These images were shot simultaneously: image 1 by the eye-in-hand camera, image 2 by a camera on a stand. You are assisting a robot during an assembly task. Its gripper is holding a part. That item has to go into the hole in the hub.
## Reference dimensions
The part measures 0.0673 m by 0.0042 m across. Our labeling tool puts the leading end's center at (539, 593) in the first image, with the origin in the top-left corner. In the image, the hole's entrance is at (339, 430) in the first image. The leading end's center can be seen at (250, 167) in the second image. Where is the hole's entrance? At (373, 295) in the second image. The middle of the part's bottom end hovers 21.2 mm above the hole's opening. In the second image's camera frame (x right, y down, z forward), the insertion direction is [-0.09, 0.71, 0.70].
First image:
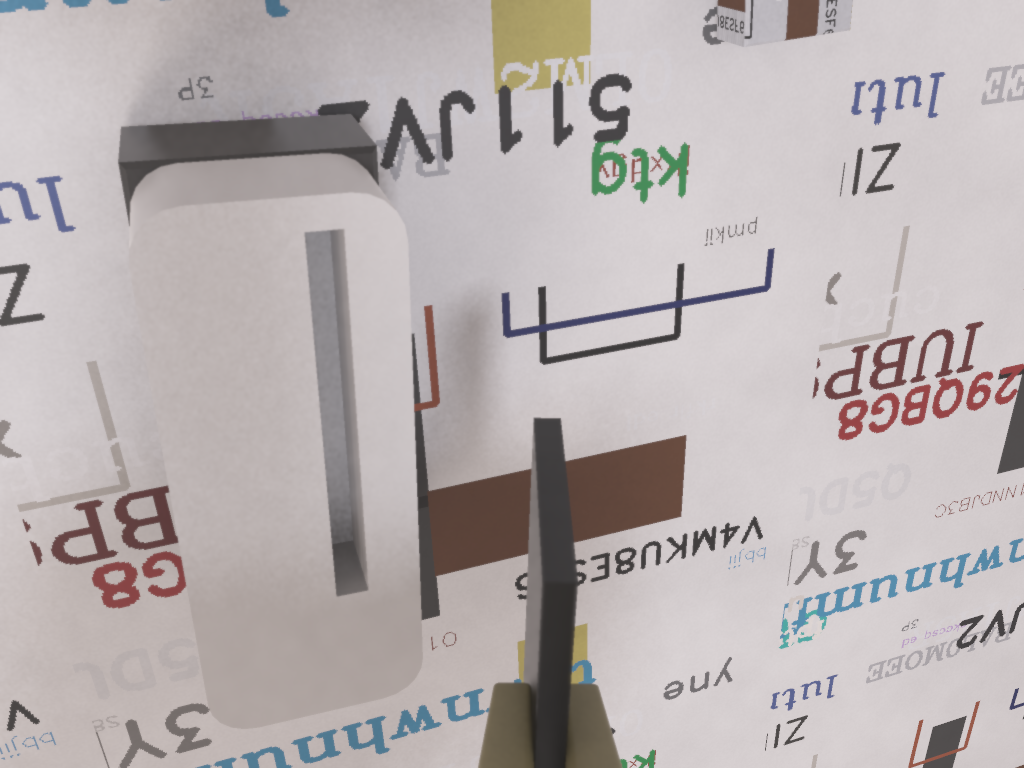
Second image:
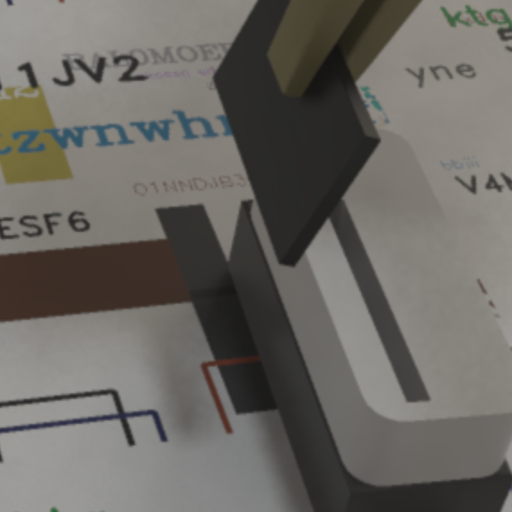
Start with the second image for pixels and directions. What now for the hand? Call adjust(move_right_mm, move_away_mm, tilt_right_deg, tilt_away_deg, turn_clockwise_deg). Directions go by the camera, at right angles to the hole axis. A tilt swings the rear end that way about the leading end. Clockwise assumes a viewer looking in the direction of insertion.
adjust(35.9, -9.9, -17, -7, -1)
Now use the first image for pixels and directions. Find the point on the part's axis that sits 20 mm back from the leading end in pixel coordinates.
(543, 680)
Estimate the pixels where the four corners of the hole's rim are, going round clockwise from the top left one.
(304, 232), (344, 228), (368, 590), (336, 596)
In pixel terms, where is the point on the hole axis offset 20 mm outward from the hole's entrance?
(362, 496)
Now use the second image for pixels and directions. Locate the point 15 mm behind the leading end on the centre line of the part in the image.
(280, 121)
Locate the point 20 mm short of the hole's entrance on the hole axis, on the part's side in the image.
(391, 234)
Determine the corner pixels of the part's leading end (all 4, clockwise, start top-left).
(211, 78), (226, 81), (294, 268), (278, 264)
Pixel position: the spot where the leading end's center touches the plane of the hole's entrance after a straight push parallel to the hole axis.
(236, 233)
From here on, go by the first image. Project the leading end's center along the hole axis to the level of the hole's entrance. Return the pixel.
(500, 521)
